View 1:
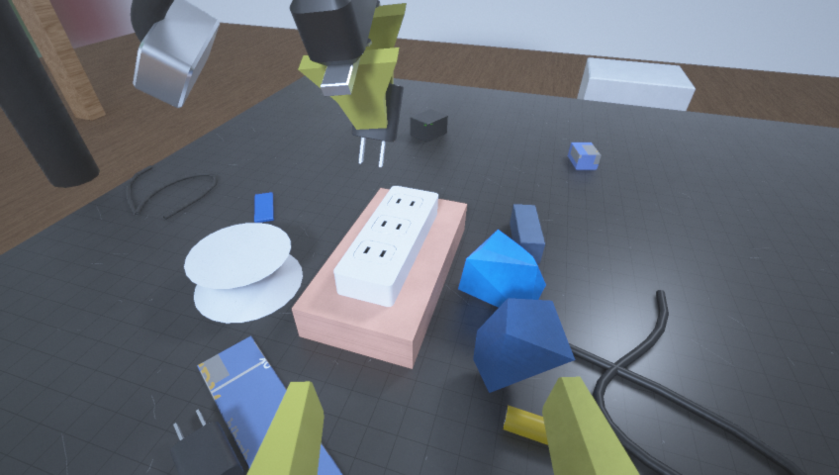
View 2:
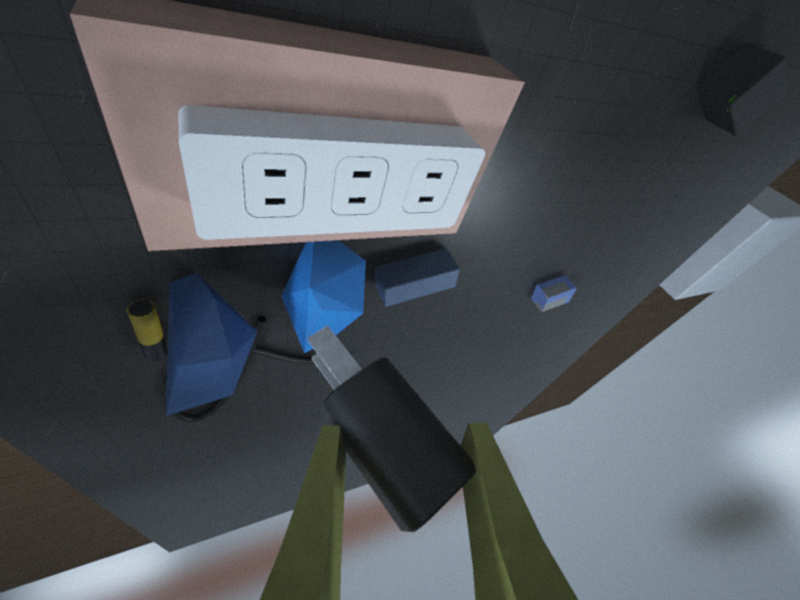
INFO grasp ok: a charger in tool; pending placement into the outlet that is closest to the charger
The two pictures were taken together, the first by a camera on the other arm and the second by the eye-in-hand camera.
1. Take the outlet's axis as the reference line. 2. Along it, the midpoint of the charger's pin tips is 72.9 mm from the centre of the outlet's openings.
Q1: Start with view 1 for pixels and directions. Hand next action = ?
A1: Swing the charger's rear end 11.0 degrees left and 17.4 degrees towards the camera, pivoting on its tip. Roll it 12.1 degrees clockwise, as seen from its rear end. Move the charger 2 mm left. Then slide it straight in.
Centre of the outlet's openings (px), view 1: (374, 251)
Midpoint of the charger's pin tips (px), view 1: (370, 164)
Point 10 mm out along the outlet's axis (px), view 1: (374, 241)
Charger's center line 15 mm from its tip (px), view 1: (373, 140)
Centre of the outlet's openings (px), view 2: (275, 187)
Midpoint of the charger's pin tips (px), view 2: (319, 342)
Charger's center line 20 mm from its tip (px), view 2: (362, 399)
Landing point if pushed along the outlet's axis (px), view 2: (276, 191)
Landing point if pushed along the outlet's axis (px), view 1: (377, 252)
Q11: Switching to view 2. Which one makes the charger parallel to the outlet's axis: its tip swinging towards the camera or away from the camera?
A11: Away
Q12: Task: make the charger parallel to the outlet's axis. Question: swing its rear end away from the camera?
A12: No
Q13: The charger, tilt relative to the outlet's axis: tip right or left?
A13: Left
